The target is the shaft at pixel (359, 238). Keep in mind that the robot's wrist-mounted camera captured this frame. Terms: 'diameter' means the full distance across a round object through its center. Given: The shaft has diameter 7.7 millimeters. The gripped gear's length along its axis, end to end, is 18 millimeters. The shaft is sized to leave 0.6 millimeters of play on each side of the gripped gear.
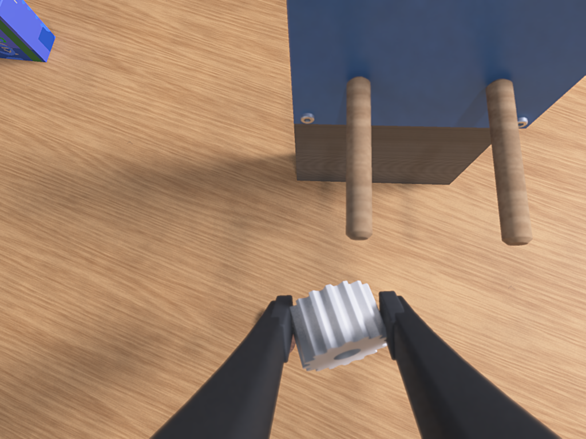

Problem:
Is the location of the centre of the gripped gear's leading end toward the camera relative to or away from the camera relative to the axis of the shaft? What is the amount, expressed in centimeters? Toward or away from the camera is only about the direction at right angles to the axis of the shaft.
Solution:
2.16 cm away
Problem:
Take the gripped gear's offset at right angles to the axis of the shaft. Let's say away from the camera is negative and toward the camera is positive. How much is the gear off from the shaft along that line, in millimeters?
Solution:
-21.6 mm
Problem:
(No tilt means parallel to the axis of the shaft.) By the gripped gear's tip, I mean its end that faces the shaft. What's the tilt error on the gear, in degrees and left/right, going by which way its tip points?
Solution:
20° left
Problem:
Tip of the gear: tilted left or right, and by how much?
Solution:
Left by 20°
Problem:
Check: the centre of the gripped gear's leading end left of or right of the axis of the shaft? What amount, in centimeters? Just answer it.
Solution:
0.92 cm left
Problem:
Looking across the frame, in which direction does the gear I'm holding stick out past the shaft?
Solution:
To the left.
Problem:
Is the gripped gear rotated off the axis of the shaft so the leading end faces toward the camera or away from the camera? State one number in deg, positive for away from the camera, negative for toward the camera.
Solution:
17
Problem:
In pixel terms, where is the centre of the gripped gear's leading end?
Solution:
[328, 301]
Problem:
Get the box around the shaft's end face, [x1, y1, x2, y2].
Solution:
[350, 236, 368, 240]
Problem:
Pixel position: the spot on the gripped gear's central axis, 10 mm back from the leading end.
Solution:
[338, 330]
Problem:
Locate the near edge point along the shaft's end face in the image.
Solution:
[359, 236]
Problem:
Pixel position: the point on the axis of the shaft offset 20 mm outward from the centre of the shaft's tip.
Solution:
[359, 308]
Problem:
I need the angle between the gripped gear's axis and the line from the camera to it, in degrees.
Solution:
70
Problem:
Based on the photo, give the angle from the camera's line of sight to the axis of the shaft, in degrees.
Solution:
77
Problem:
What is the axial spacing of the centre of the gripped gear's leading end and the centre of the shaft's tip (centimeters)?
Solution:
1.71
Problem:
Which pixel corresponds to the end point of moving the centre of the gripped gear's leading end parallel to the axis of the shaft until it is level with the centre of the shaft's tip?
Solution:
[329, 251]
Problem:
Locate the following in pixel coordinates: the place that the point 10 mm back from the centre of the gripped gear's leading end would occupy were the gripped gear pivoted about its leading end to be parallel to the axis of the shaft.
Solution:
[328, 332]
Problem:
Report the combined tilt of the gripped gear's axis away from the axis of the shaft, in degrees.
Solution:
26
